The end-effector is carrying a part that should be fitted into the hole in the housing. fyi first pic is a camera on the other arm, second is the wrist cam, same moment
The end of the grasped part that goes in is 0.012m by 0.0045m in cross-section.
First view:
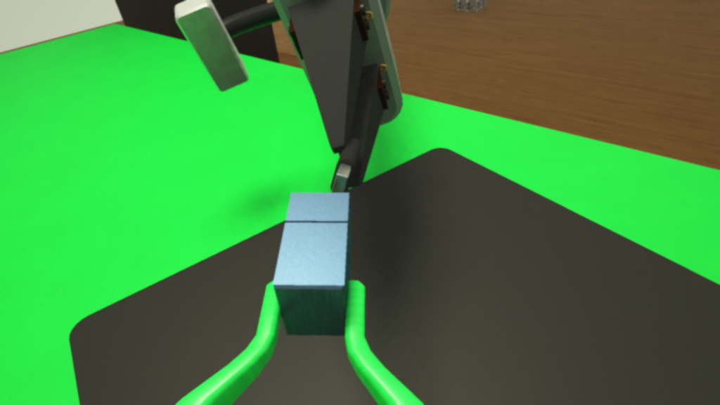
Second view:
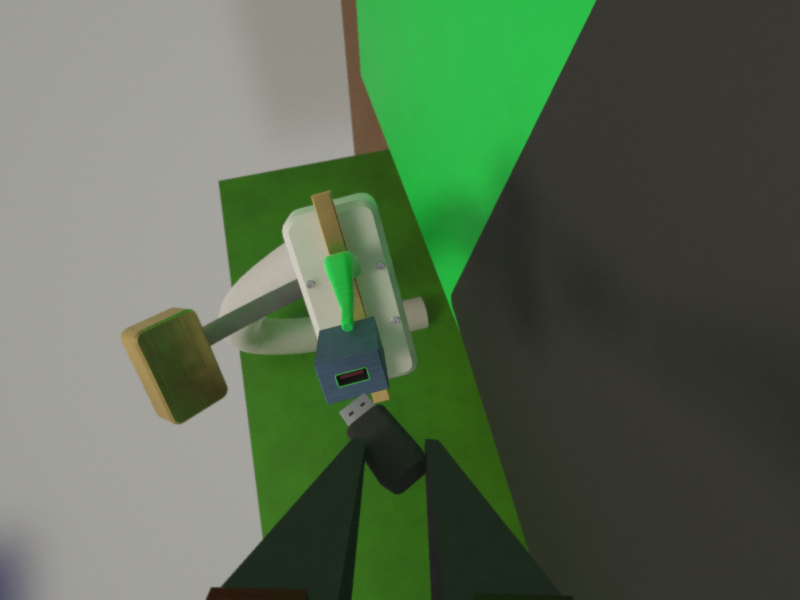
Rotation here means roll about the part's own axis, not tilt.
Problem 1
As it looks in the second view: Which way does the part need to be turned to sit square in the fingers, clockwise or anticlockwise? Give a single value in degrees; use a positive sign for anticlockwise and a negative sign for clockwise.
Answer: -32

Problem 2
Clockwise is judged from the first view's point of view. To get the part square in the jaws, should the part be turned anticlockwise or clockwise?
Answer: anticlockwise
